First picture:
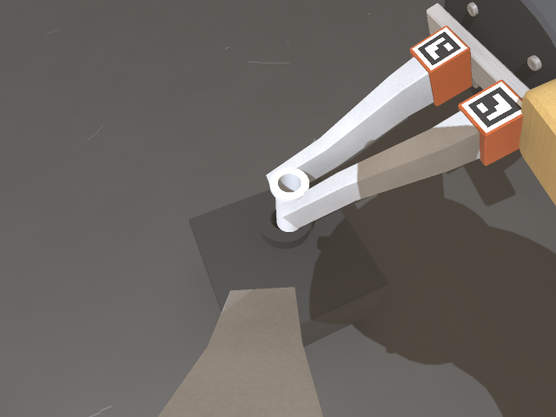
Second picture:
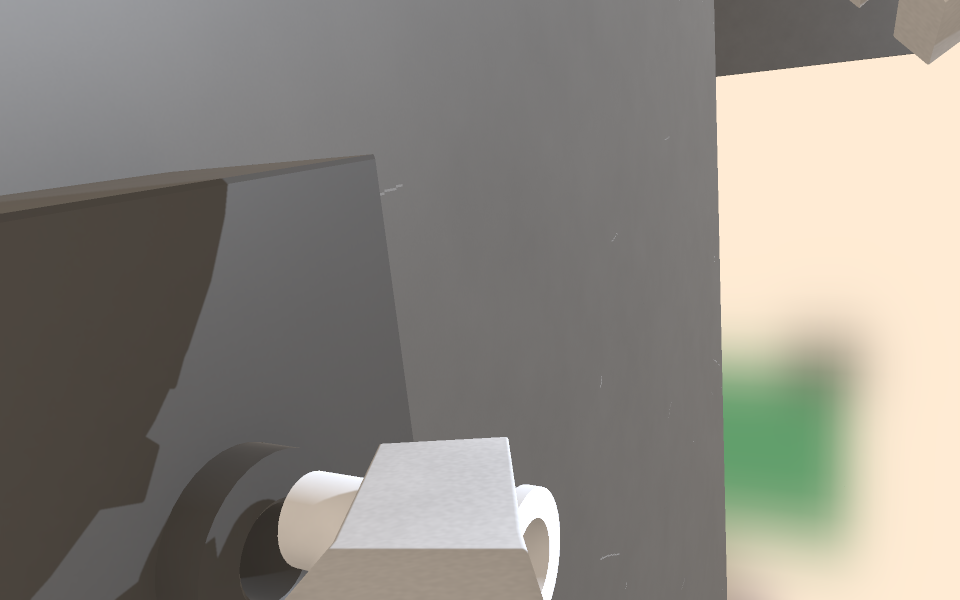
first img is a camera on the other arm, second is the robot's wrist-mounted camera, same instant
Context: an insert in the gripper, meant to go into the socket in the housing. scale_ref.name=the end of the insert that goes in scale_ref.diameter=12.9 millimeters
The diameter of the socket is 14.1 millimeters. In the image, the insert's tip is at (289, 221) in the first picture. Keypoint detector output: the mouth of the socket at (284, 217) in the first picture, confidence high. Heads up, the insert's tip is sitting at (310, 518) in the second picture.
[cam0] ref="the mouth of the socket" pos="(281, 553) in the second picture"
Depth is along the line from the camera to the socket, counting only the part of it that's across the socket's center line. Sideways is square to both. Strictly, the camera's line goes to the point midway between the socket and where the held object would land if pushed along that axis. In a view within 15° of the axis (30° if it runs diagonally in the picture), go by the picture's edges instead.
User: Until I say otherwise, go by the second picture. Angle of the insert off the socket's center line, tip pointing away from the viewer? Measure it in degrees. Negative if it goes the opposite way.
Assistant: 0

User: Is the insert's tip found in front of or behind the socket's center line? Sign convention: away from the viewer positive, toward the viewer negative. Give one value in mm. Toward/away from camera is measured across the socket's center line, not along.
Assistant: -3.8

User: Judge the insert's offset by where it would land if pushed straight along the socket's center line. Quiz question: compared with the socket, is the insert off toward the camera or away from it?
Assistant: Toward it

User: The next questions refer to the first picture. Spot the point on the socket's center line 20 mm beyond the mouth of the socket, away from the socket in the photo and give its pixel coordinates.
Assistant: (284, 196)

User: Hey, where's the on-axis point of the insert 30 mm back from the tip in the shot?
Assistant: (289, 186)

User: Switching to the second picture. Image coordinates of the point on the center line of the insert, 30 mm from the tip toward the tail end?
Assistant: (510, 559)

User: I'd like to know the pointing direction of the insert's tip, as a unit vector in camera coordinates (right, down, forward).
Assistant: [-0.89, -0.02, 0.46]

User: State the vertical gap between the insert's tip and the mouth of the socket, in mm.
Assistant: 6.4 mm

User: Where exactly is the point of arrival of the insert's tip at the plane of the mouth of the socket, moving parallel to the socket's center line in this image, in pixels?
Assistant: (275, 511)

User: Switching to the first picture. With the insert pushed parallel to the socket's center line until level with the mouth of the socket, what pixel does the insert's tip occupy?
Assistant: (289, 227)
